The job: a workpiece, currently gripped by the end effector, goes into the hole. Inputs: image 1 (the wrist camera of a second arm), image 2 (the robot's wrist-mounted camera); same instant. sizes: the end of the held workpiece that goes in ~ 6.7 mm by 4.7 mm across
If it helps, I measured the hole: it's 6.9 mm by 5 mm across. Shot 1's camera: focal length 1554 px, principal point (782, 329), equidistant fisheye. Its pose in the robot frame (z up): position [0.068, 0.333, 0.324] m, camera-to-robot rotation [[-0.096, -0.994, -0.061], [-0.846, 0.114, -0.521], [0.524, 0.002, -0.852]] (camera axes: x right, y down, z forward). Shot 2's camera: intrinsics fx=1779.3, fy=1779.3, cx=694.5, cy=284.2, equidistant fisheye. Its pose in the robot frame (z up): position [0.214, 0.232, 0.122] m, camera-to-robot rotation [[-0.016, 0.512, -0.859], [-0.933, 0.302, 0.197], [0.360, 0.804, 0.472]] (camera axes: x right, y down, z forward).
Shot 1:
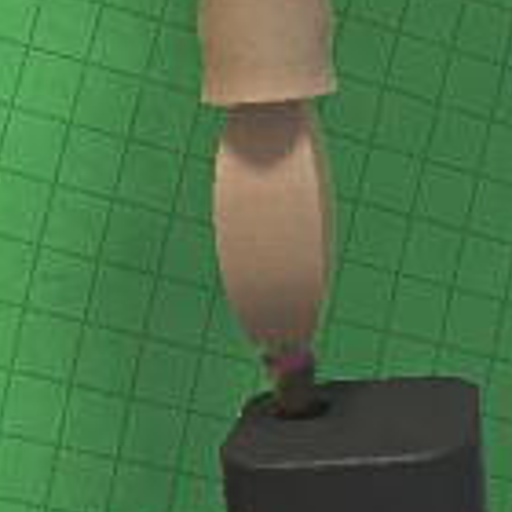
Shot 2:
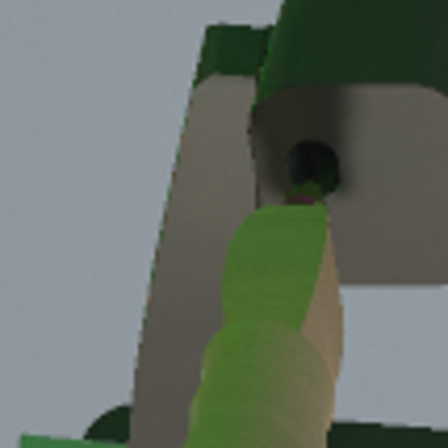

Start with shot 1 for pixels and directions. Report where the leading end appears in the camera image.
(294, 406)

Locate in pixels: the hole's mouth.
(304, 410)

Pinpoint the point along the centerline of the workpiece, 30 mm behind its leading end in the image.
(268, 73)

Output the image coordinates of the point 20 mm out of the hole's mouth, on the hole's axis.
(286, 194)

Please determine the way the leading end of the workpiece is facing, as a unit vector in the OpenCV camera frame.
[0.02, 0.97, 0.23]

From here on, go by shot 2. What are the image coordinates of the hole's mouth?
(314, 168)

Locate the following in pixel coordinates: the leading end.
(310, 194)

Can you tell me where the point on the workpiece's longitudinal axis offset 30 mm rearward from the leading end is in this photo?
(265, 403)

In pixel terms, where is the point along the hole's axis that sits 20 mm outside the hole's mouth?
(285, 300)

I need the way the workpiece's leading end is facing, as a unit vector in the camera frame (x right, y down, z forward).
[-0.03, -0.66, 0.75]

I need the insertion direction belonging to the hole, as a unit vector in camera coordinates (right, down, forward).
[-0.03, -0.66, 0.75]

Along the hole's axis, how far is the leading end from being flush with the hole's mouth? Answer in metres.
0.001 m

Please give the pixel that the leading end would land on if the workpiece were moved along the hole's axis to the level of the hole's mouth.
(311, 187)

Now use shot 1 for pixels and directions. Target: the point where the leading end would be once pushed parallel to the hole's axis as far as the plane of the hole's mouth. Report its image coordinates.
(295, 417)

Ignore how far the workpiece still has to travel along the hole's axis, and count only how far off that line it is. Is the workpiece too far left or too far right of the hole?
left

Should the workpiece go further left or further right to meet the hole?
right

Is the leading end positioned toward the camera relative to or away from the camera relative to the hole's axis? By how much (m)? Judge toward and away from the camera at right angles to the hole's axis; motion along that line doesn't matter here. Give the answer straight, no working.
toward, 0.002 m
